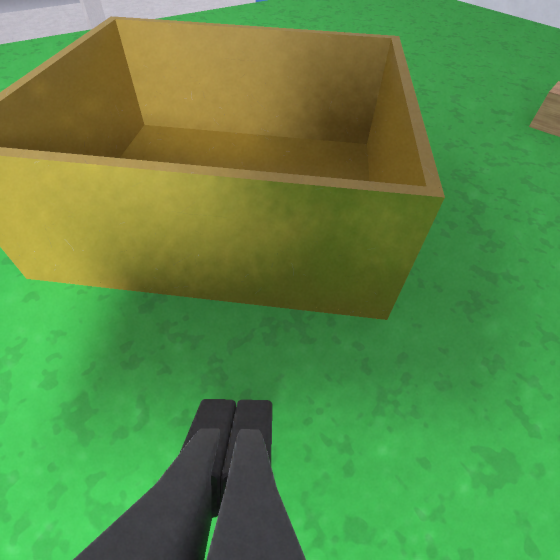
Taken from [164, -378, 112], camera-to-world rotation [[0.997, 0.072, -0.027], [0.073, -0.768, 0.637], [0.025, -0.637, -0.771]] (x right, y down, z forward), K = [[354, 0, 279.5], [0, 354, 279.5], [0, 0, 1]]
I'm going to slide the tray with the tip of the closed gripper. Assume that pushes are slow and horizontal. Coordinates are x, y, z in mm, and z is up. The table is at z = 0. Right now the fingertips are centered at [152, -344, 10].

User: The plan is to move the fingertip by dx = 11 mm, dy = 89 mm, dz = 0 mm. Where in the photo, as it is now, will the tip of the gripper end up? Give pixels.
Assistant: [290, 213]

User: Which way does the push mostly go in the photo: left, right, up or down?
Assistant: up

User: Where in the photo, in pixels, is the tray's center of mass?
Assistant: [230, 162]

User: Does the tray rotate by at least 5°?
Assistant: Yes.

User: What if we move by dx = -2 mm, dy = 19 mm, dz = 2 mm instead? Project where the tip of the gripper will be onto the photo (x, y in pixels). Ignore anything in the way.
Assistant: [237, 349]
